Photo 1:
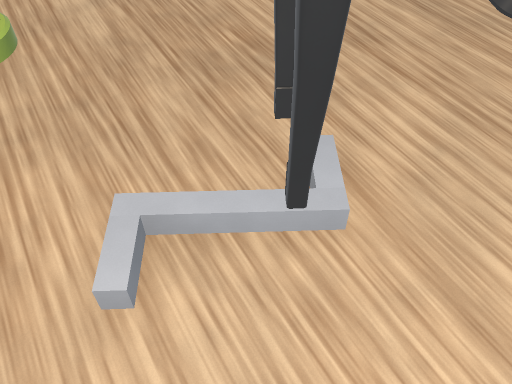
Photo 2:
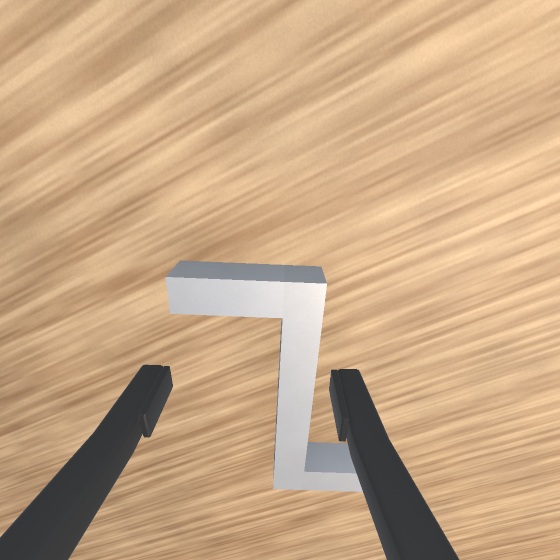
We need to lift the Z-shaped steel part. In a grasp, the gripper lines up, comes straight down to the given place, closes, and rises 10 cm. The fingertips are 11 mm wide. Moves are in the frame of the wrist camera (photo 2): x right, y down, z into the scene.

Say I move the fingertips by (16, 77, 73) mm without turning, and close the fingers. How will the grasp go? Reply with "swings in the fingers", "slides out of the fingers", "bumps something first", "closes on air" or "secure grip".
bumps something first

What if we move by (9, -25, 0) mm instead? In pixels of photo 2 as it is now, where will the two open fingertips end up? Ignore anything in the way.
(195, 312) and (353, 316)
